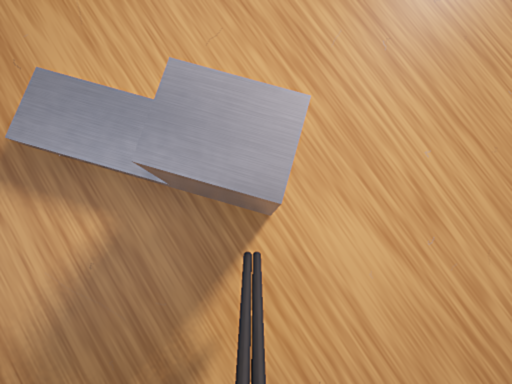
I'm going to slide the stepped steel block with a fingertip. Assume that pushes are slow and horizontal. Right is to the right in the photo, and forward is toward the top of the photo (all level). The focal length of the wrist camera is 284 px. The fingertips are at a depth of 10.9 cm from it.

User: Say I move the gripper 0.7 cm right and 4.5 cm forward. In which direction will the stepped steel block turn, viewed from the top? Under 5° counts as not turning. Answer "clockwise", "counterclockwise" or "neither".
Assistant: counterclockwise

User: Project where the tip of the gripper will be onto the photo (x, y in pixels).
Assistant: [270, 159]

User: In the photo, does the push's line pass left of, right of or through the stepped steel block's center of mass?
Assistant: Right of it
